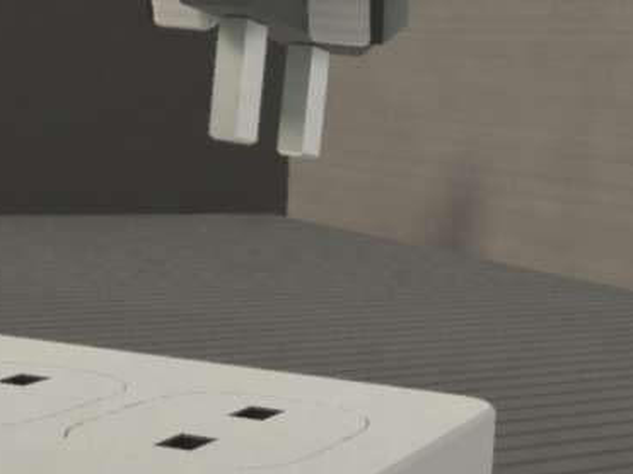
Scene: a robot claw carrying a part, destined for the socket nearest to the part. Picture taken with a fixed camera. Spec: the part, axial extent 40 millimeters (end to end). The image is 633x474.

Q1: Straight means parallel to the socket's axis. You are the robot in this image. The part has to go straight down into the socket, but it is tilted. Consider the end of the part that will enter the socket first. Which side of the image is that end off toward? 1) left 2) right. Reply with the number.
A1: 1
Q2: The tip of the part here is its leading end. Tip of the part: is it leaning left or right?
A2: Left.
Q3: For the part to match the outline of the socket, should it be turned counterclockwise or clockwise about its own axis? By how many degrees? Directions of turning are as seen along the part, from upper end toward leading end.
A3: 1 degree clockwise
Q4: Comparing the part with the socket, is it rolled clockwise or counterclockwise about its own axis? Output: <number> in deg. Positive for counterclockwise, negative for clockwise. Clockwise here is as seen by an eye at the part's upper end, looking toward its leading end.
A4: 1
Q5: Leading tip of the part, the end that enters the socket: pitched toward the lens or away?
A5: Toward the lens
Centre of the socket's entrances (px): [222, 426]
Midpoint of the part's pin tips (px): [266, 149]
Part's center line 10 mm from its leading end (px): [273, 78]
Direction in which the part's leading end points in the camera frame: [-0.11, 0.99, 0.11]
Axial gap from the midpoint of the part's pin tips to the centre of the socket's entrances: 41 mm
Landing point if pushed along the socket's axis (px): [257, 426]
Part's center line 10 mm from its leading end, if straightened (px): [269, 77]
